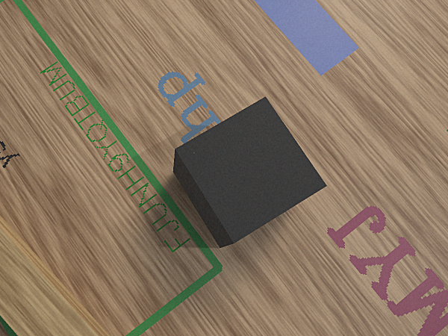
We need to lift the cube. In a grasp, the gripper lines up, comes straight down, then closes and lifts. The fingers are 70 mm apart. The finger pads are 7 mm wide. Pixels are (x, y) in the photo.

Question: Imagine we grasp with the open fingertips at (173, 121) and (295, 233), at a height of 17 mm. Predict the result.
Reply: It's held firmly, and lifts cleanly.
